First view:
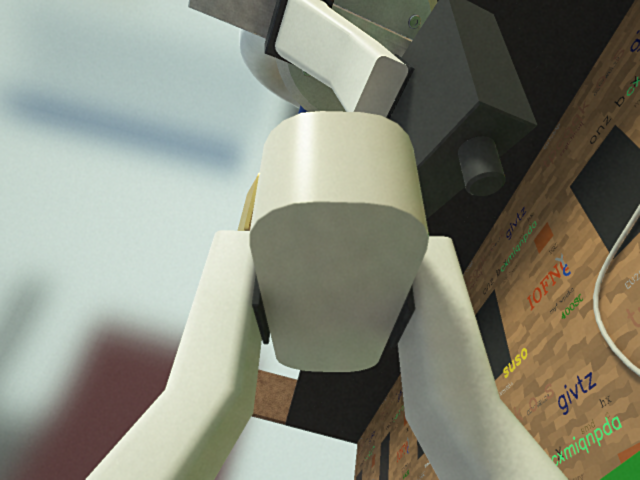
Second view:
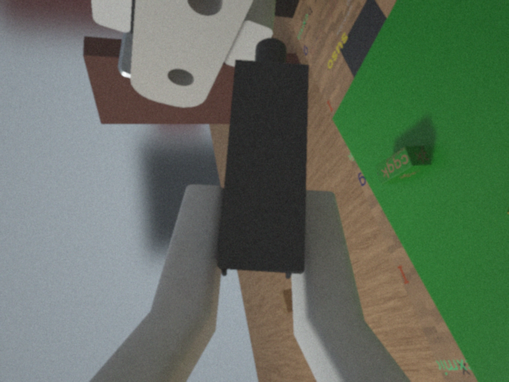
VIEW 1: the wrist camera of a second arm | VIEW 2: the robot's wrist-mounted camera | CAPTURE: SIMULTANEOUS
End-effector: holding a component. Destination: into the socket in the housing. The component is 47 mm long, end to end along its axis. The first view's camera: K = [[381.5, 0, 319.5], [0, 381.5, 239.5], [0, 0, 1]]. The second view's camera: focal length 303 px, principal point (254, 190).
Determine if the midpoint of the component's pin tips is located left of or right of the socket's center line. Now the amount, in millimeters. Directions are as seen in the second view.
20 mm right

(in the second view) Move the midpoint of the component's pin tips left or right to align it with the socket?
Left

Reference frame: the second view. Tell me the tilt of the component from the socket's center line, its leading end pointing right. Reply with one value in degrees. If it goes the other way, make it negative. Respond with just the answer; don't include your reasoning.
2

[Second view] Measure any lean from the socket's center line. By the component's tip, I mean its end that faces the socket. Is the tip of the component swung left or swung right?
It's swung right.

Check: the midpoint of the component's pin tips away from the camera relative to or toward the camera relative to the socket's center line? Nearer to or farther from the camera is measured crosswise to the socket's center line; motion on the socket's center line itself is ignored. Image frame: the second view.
Away

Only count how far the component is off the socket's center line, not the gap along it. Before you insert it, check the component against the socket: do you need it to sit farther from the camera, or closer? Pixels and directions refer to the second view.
Closer

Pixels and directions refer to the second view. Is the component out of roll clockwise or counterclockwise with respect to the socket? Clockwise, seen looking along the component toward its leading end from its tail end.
Counterclockwise

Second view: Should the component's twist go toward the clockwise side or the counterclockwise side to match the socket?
clockwise

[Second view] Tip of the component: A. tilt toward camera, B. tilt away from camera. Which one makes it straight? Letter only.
B

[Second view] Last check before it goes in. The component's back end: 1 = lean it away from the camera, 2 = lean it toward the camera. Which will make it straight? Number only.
2
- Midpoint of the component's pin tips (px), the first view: (438, 224)
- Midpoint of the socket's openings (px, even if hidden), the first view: (342, 239)
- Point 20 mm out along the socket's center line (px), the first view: (341, 167)
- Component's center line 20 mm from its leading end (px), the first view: (426, 153)
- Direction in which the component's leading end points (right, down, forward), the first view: [-0.02, 0.86, -0.52]
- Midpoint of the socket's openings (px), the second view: (191, 45)
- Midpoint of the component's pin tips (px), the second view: (267, 83)
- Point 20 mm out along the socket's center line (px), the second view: (183, 115)
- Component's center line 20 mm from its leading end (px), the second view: (262, 154)
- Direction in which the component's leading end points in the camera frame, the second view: [0.06, -0.97, 0.24]
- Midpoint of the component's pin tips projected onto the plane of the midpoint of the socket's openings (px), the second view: (267, 64)
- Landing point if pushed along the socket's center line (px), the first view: (443, 248)
